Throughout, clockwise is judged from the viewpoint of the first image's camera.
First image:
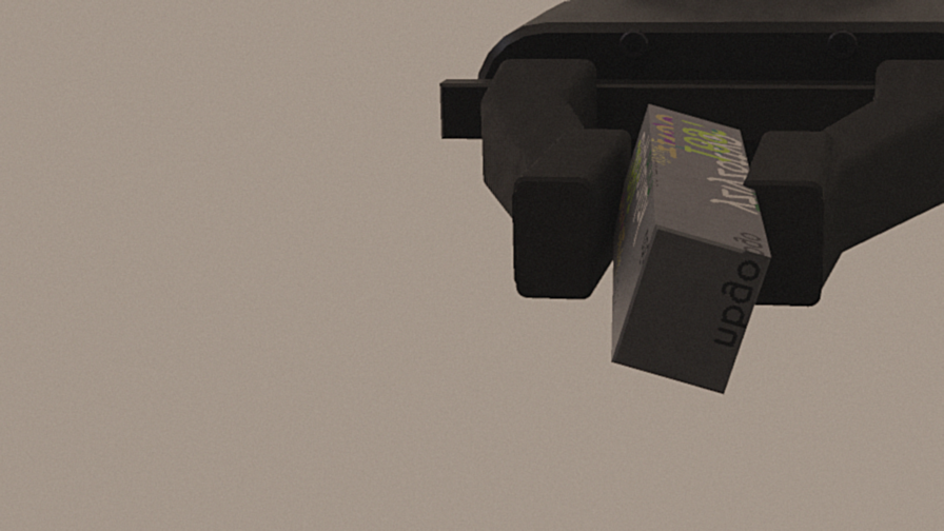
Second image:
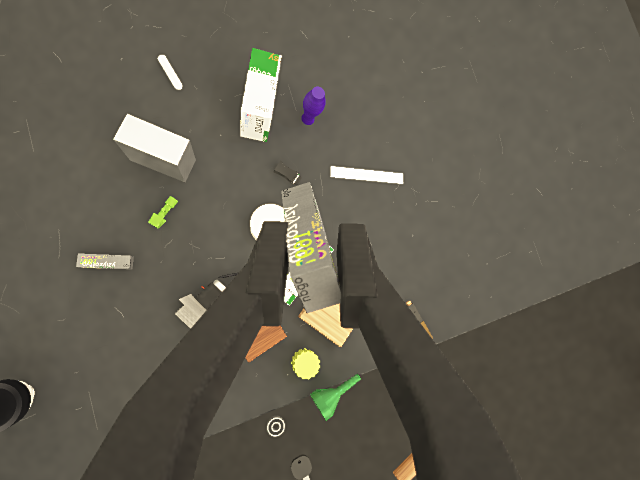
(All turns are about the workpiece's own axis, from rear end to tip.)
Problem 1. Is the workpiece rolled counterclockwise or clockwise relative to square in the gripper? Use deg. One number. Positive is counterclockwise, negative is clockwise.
-17.8
